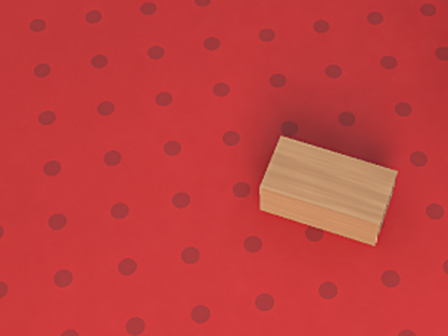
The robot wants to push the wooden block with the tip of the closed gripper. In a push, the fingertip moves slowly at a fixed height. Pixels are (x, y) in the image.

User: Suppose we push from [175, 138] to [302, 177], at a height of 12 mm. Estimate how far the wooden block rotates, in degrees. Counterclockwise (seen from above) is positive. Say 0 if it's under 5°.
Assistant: 0
